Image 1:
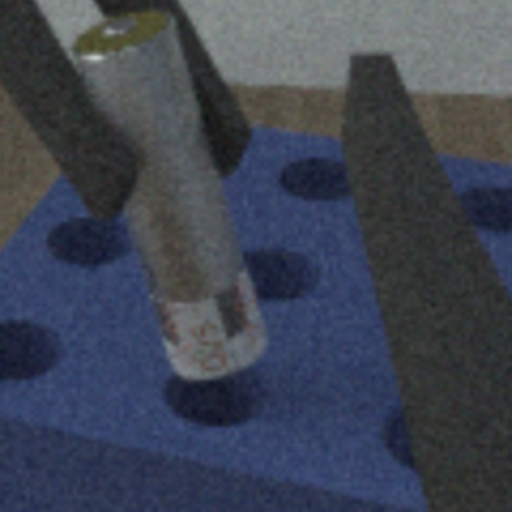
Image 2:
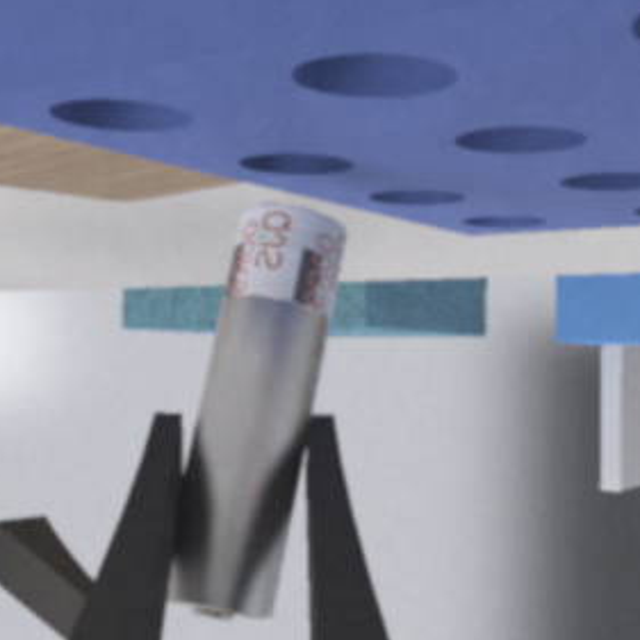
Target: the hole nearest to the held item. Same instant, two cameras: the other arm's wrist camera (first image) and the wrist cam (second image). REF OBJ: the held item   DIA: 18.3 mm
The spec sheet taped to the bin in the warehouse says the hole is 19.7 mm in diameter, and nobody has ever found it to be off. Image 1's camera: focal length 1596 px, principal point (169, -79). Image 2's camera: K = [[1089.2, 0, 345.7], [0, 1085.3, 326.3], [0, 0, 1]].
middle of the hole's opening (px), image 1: (216, 392)
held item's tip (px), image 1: (219, 350)
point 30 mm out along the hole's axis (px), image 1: (217, 254)
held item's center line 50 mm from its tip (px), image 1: (145, 109)
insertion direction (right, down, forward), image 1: [0.00, 0.93, 0.36]
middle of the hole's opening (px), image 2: (296, 164)
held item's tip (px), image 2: (295, 223)
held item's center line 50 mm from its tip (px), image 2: (234, 514)
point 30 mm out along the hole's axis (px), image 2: (293, 341)
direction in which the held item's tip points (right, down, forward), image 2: [0.18, -0.95, 0.25]
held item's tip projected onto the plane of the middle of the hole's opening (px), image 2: (296, 165)
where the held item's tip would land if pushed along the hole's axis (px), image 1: (219, 395)
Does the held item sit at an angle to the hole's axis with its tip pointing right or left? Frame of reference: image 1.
right
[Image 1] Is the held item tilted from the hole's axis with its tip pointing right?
yes
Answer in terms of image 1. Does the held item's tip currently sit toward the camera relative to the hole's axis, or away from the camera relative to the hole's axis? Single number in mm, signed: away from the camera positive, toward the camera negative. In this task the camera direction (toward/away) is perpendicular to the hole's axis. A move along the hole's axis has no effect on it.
-1
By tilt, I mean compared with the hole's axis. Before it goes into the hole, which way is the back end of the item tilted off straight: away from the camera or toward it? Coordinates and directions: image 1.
The back end is tilted 4° away from the camera.
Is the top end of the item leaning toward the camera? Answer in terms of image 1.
No
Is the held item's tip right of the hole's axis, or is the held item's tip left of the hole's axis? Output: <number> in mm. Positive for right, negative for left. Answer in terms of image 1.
1
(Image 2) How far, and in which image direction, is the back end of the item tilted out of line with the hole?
10° to the left
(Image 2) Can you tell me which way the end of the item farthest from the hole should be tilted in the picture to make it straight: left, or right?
Right
